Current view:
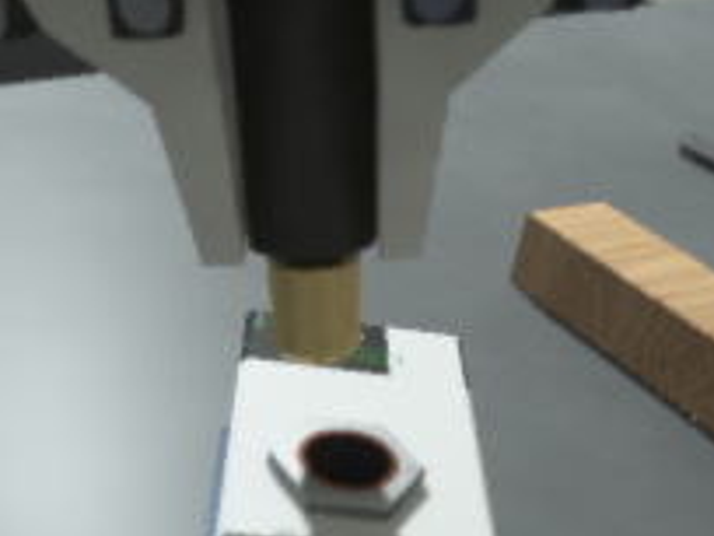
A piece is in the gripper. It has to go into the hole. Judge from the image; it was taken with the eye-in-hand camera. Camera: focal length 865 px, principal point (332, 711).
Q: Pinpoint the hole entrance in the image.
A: (348, 458)

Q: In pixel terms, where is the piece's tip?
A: (317, 355)

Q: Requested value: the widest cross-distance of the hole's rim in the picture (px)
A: 89 px

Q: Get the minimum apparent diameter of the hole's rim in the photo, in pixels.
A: 52 px

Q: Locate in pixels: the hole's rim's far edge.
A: (351, 433)

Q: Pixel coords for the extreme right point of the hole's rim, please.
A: (392, 466)

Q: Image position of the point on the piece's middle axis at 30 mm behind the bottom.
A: (305, 87)

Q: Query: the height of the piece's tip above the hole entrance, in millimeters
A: 11.1 mm

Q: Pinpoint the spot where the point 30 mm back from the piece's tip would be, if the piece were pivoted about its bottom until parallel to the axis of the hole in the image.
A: (349, 100)

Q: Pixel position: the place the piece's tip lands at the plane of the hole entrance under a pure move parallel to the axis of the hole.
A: (309, 426)

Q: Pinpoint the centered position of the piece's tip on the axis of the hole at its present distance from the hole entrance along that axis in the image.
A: (360, 388)

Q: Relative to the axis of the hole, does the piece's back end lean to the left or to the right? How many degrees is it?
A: left, 10°

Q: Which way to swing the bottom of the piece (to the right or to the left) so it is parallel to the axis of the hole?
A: left

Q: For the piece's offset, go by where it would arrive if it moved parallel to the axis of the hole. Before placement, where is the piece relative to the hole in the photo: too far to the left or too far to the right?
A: It's too far to the left.

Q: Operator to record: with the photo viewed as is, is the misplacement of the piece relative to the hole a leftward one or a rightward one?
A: Leftward

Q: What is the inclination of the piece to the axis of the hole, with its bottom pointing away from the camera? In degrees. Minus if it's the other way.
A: -10

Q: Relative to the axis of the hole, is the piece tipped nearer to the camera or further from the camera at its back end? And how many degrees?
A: further, 10°

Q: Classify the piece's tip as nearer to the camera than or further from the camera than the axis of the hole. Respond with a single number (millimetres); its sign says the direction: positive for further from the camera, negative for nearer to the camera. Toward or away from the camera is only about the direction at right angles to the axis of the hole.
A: +6.5

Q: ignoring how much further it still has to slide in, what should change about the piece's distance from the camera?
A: make it closer
